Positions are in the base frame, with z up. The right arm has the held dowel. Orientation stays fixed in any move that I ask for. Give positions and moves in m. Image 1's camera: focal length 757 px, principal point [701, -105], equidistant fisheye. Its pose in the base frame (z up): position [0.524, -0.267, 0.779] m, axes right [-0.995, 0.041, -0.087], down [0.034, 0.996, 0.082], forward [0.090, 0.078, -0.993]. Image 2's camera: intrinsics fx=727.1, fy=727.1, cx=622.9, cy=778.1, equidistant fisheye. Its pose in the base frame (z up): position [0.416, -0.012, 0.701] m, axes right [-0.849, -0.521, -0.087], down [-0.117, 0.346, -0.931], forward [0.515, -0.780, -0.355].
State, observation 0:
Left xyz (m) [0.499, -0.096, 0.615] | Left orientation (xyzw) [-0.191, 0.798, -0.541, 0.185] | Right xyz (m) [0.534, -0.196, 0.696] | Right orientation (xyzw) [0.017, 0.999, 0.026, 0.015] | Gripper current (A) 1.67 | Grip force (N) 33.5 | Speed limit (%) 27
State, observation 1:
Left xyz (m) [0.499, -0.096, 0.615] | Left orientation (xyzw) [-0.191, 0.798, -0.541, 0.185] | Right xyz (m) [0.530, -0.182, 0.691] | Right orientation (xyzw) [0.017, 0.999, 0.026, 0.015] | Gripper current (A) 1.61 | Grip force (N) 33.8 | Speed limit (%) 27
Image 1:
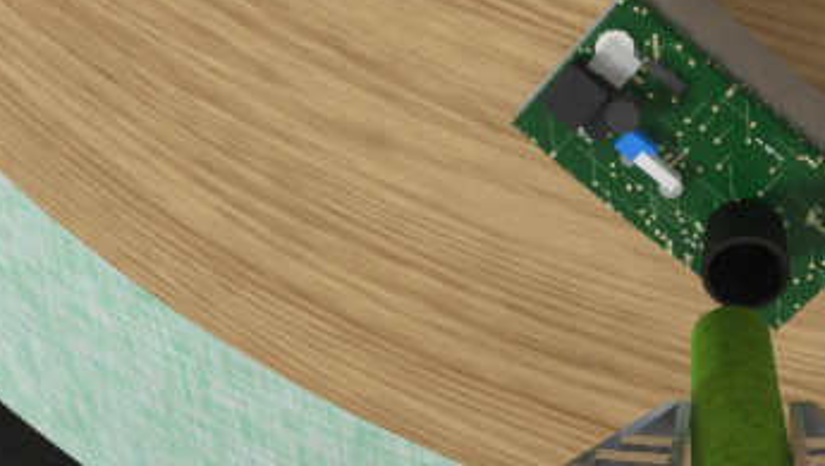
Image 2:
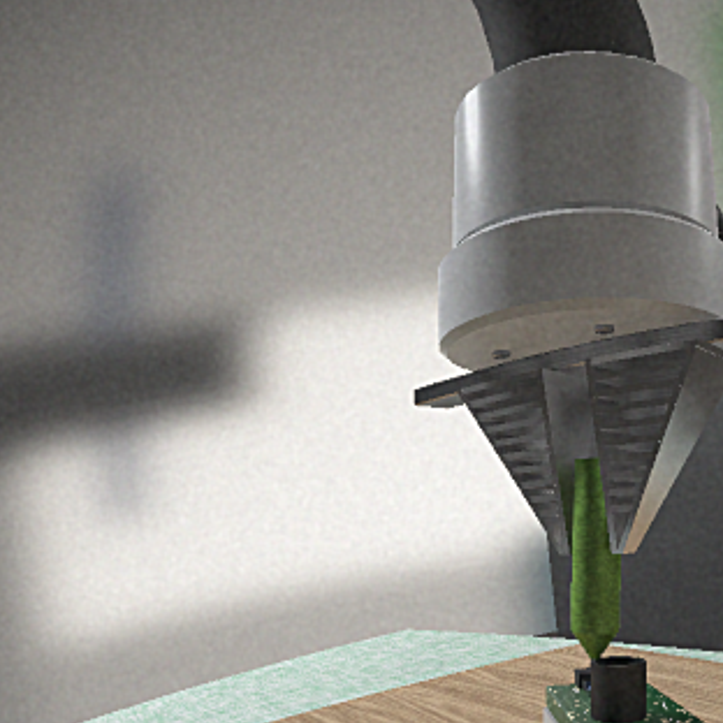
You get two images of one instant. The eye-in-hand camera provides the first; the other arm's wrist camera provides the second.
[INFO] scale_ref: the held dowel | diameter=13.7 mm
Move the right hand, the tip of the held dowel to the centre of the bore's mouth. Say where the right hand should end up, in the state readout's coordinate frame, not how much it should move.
[0.527, -0.189, 0.689]
